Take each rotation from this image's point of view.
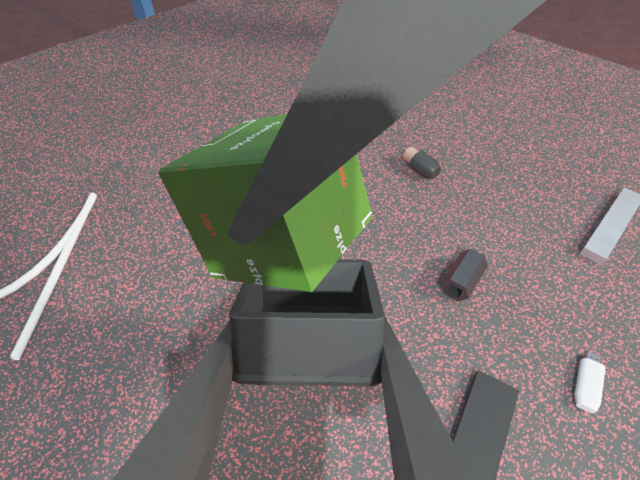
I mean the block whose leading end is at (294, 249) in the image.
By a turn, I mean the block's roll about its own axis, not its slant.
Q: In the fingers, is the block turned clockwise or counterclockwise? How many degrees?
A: Clockwise, 22°
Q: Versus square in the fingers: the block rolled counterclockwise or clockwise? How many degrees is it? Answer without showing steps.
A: Clockwise, 22°
